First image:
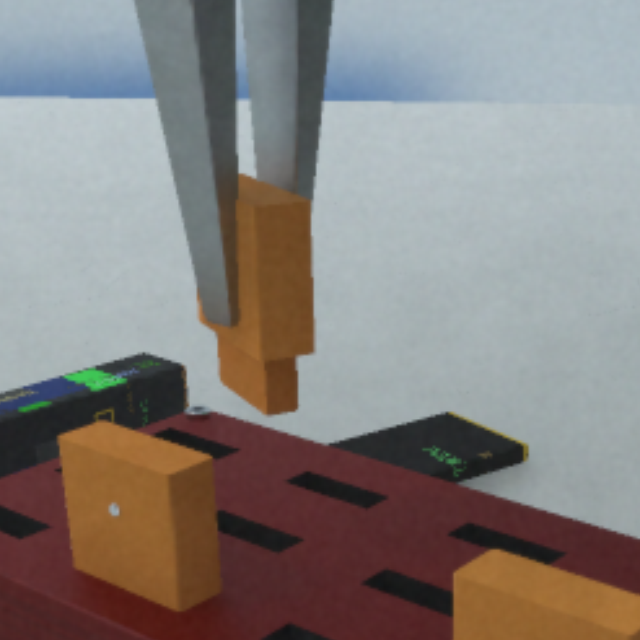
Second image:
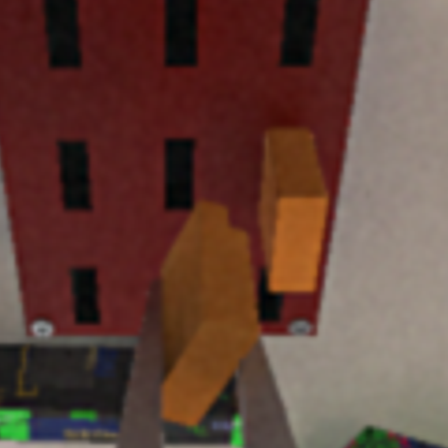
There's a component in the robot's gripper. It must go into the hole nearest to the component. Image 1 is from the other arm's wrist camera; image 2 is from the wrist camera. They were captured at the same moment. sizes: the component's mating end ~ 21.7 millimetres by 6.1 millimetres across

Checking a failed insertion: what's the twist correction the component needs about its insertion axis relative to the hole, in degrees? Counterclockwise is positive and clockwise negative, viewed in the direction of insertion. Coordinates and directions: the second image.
22°
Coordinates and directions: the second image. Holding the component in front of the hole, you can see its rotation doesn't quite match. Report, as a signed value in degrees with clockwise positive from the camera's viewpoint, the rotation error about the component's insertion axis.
+22 degrees
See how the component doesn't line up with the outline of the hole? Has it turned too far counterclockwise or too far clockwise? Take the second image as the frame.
clockwise
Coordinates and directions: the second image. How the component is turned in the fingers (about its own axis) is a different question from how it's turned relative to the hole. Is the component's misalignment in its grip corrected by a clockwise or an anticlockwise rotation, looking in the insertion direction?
Anticlockwise
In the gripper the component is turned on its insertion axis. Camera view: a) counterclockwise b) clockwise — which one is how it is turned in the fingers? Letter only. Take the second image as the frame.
b
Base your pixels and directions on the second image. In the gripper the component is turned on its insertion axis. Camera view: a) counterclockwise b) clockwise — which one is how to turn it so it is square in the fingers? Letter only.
a
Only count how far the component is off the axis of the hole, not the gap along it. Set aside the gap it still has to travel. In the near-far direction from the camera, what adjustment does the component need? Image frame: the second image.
Move it farther from the camera.
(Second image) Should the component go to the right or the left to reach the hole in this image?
The left
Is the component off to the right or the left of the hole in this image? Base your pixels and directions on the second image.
The right
